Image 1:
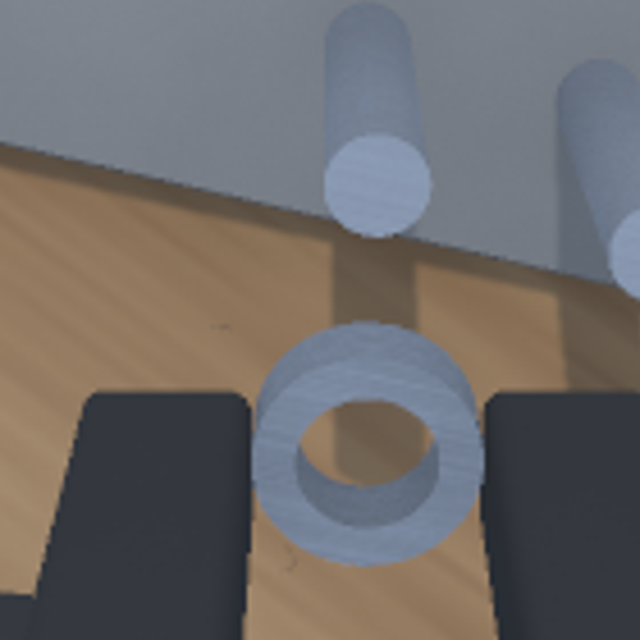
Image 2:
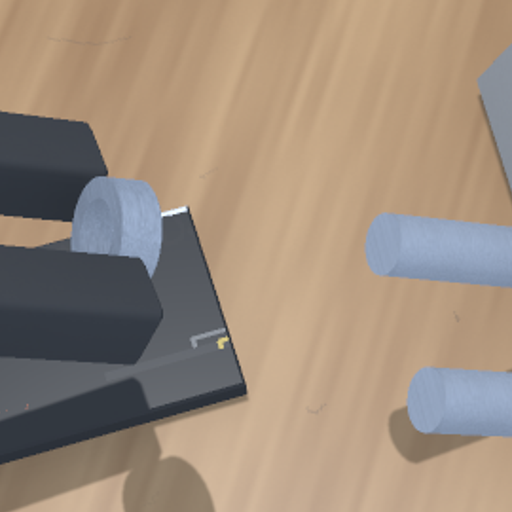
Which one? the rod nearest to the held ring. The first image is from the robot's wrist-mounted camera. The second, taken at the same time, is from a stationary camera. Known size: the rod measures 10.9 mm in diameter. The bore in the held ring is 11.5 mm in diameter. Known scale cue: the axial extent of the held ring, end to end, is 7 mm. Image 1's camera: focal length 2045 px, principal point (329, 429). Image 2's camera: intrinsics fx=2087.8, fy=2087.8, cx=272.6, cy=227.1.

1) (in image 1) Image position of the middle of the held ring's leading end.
(365, 424)
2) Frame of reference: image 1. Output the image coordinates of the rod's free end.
(377, 186)
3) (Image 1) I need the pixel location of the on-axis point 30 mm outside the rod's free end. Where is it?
(384, 294)
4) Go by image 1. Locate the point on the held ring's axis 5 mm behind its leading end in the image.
(366, 451)
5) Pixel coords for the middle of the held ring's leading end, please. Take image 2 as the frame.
(136, 236)
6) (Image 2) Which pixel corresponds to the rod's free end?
(382, 244)
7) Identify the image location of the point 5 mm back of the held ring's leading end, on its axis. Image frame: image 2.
(108, 234)
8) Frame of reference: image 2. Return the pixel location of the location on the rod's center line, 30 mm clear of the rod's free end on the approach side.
(233, 228)
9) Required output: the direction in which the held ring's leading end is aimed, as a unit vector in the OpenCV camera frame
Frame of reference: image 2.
[0.86, 0.08, 0.51]
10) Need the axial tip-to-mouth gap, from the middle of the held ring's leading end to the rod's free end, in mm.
45.0 mm
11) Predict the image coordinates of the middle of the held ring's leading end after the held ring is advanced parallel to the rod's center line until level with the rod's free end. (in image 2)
(364, 259)
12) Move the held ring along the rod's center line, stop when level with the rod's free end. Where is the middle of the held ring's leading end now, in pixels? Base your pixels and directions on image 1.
(358, 238)
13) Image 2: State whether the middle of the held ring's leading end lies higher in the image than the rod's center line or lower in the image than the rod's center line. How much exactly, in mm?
lower, 2.9 mm
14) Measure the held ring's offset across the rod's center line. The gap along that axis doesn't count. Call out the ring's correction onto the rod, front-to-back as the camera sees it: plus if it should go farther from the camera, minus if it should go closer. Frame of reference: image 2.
-5.1 mm
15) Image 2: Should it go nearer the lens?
Yes
